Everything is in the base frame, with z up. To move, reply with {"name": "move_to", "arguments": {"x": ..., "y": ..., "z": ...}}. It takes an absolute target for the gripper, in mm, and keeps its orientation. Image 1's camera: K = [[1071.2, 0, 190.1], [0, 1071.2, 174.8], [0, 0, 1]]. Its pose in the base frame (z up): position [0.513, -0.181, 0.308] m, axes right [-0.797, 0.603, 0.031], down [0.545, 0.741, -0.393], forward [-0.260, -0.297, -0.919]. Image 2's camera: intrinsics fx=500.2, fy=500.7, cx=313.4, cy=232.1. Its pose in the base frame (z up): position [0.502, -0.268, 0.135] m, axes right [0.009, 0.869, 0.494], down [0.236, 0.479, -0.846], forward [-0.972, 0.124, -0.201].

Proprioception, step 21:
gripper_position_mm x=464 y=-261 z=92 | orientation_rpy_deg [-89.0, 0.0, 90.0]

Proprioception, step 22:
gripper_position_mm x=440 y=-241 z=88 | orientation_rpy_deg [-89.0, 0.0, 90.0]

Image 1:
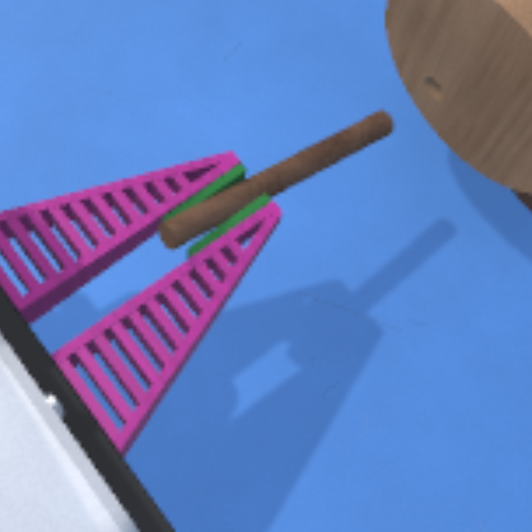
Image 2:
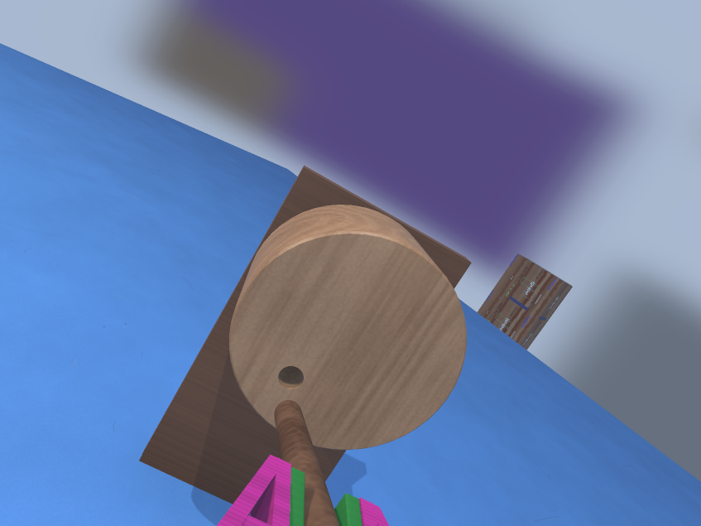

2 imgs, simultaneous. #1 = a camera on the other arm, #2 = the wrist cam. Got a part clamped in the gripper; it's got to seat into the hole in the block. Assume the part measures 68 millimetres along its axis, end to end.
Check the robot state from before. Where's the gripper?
x=440 y=-241 z=88
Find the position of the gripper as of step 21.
x=464 y=-261 z=92
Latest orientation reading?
[-89.0, 0.0, 90.0]
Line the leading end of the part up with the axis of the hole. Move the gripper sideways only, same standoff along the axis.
{"name": "move_to", "arguments": {"x": 440, "y": -241, "z": 88}}
